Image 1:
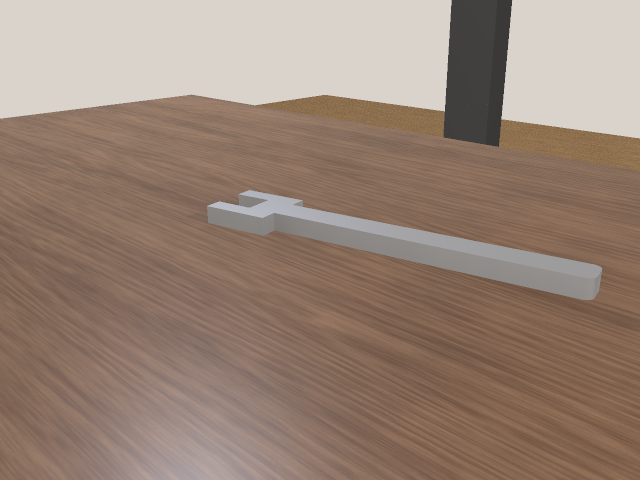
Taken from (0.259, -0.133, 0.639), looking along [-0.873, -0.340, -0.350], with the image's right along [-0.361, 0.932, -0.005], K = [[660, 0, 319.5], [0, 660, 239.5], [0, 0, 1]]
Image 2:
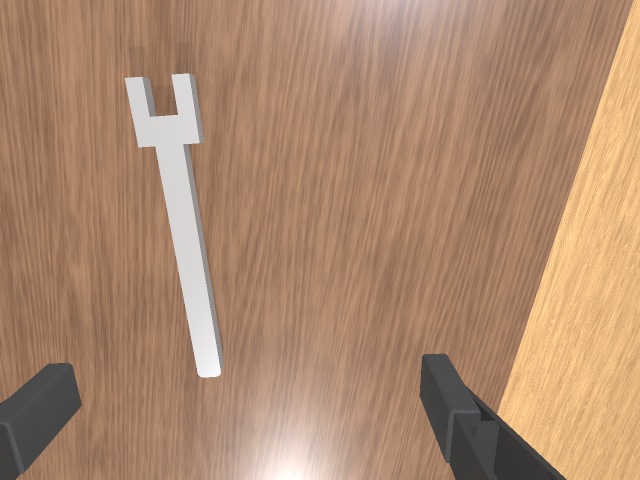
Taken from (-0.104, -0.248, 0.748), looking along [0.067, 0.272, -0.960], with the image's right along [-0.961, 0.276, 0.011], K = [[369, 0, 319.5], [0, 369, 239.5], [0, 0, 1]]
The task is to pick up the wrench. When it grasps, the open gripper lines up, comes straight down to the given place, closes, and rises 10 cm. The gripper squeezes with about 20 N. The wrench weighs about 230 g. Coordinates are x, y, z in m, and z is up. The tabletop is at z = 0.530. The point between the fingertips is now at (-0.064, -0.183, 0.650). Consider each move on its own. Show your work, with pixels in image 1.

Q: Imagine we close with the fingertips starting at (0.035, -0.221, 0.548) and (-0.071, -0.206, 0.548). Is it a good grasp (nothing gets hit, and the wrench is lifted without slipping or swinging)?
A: Open fingertips: (320, 241) and (419, 178)
Their height above the table: 0.018 m
Way in: clear.
Between the pads: nothing. They close 0.009 m short of it.
Answer: No.

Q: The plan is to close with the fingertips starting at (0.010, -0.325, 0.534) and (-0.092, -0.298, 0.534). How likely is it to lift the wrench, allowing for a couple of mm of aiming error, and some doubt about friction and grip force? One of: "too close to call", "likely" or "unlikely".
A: Open fingertips: (137, 226) and (277, 179)
Their height above the table: 0.004 m
Way in: clear.
Between the pads: nothing. They close 0.008 m to the side of it.
Answer: unlikely
